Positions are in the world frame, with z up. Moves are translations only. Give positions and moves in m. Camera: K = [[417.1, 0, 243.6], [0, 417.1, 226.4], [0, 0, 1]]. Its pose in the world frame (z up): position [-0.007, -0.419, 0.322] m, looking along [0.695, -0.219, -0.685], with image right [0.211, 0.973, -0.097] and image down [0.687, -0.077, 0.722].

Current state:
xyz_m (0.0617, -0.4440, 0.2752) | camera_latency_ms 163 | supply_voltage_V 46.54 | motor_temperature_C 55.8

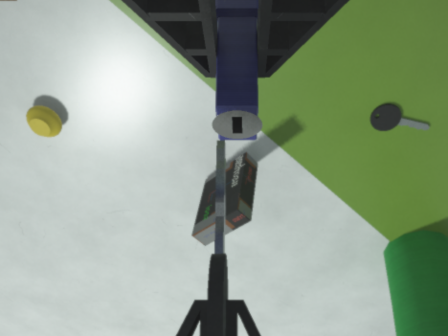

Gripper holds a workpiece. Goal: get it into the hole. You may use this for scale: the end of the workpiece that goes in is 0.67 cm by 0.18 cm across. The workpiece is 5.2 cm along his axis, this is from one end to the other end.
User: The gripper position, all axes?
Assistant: (0.0617, -0.4440, 0.2752)

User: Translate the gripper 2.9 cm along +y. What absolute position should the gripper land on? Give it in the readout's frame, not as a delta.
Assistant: (0.0617, -0.4150, 0.2752)

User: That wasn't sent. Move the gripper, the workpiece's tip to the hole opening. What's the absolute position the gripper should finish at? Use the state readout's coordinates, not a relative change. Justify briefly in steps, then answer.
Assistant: Now at (0.0617, -0.4440, 0.2752)
Move by (0.0036, 0.0016, -0.0121)
x: 0.0617 + 0.0036 = 0.0653
y: -0.4440 + 0.0016 = -0.4424
z: 0.2752 - 0.0121 = 0.2631
Answer: (0.0653, -0.4424, 0.2631)

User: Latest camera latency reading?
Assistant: 163 ms
